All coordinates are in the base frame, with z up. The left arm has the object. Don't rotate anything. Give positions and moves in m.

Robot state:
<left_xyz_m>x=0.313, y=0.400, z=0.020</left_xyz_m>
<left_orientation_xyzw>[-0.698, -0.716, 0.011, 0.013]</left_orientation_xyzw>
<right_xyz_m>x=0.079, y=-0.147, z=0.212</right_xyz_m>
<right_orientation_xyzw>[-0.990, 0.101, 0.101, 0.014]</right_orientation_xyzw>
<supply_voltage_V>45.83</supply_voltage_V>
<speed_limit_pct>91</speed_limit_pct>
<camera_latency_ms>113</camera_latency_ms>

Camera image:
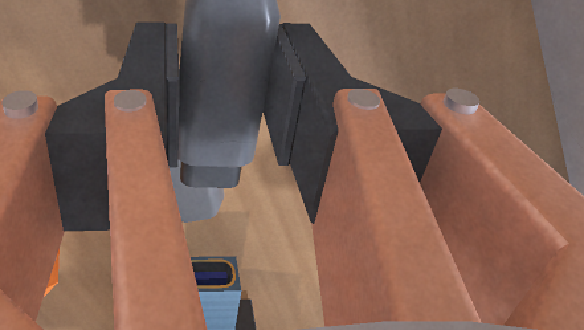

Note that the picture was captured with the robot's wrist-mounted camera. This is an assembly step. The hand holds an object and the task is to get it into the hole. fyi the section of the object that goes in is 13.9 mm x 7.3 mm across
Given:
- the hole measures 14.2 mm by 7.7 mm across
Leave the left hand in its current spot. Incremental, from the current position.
x=0.000, y=0.000, z=0.000
